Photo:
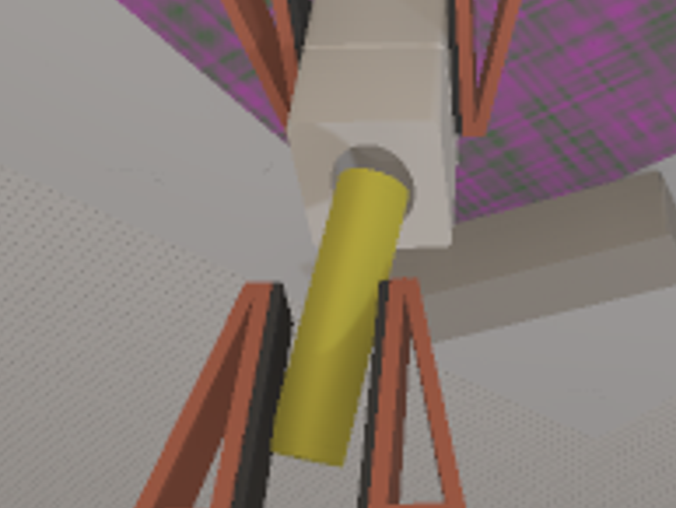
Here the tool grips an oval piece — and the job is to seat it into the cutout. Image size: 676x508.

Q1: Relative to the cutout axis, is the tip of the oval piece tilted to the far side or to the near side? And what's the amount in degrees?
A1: 25.9° to the near side
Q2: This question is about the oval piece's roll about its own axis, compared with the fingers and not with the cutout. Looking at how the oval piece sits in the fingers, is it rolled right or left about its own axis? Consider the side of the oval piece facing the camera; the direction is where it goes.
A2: Right
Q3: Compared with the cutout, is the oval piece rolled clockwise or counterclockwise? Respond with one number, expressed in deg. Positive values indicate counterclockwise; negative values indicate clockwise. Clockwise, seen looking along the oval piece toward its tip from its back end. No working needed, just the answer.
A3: -8.8
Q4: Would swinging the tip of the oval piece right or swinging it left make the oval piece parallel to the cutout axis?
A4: Left
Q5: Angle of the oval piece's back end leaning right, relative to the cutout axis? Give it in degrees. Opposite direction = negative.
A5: -6.8
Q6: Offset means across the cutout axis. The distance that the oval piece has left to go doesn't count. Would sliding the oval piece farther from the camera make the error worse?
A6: No
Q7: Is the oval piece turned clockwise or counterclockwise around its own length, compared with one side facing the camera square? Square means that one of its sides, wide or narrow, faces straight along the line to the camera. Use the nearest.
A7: Counterclockwise
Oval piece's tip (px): [373, 186]
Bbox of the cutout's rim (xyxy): [331, 145, 414, 228]
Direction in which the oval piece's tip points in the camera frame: [0.19, -0.91, 0.38]
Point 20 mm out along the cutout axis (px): [355, 329]
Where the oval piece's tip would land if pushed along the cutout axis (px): [378, 149]
